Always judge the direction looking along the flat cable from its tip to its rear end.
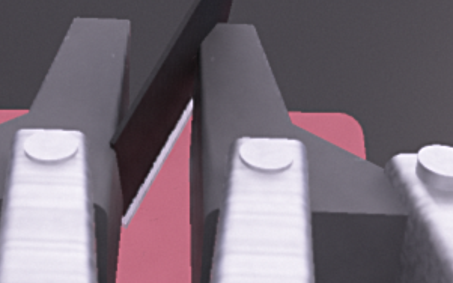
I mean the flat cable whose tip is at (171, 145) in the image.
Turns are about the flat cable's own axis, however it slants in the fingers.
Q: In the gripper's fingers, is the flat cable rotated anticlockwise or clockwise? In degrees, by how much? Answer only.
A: 27.1° anticlockwise
